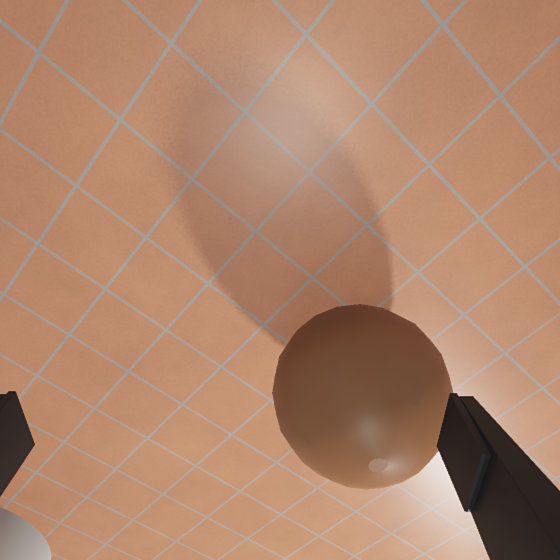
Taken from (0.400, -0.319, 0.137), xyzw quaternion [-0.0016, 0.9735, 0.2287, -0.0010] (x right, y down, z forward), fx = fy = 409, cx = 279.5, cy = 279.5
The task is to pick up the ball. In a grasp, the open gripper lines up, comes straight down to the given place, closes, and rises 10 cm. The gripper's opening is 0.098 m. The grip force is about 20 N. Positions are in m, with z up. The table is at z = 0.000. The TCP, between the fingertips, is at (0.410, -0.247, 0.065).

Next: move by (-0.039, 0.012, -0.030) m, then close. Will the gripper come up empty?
No.

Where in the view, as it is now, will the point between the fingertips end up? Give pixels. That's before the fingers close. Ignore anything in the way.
(369, 376)

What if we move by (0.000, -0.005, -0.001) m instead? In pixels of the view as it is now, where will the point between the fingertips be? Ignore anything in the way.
(234, 397)

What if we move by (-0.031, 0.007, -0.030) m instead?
(346, 363)

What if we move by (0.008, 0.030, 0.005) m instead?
(208, 520)

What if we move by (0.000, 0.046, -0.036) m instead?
(250, 437)

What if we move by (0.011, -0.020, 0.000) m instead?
(178, 347)

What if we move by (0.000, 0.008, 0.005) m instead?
(234, 459)

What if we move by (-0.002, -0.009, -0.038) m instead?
(251, 306)
